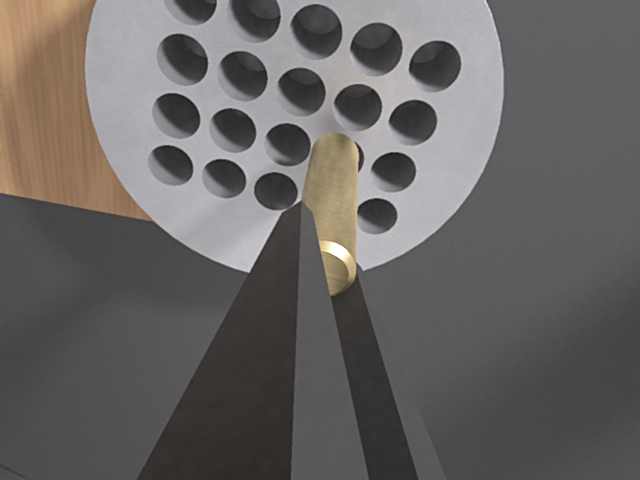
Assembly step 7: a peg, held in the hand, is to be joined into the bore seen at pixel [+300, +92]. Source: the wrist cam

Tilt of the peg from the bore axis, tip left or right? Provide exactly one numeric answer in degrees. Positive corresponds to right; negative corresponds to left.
+2.3
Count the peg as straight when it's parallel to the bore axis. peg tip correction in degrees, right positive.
-2.3
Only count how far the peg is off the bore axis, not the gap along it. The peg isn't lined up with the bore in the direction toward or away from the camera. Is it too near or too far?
Too far
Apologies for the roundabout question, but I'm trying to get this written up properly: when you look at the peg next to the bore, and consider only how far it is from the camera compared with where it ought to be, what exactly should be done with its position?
Move it closer to the camera
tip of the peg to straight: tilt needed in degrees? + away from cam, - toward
-2.4°
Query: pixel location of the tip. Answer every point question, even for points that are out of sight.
[334, 153]
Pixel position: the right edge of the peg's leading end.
[353, 155]
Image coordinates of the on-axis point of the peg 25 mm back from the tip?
[331, 179]
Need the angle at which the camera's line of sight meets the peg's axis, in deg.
23.2
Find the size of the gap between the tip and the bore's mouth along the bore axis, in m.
0.0103
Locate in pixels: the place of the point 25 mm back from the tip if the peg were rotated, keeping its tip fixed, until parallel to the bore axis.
[334, 181]
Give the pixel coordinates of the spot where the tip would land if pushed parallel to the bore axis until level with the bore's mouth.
[335, 142]
